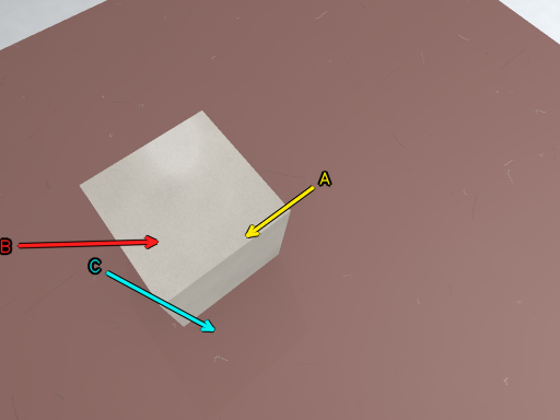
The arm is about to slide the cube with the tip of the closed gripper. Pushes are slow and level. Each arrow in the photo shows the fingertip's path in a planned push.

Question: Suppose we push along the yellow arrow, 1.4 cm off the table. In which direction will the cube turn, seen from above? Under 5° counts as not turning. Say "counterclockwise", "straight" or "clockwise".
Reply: clockwise
